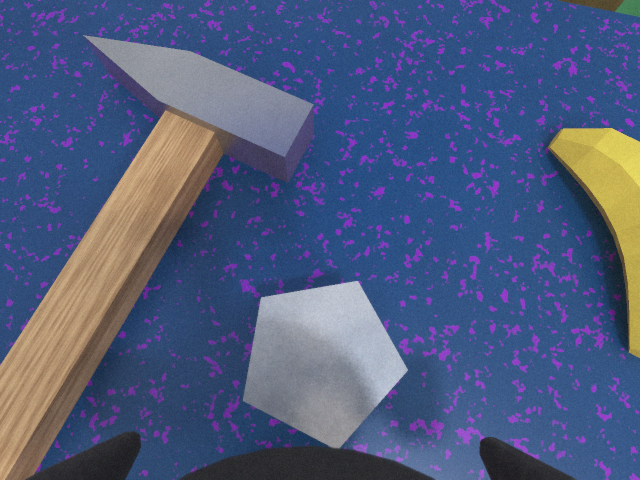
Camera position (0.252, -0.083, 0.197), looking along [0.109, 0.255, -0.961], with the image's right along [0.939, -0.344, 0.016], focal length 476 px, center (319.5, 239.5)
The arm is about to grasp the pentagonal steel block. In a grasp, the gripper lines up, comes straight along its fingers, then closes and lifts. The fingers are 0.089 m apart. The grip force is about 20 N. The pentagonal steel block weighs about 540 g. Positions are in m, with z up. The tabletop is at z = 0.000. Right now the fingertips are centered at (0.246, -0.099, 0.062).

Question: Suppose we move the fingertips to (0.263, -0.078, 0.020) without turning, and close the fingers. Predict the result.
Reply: It's held firmly, and lifts cleanly.

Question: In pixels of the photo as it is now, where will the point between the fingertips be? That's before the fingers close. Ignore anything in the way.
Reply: (337, 353)

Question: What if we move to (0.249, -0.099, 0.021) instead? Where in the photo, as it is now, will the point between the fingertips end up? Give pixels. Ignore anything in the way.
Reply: (318, 425)
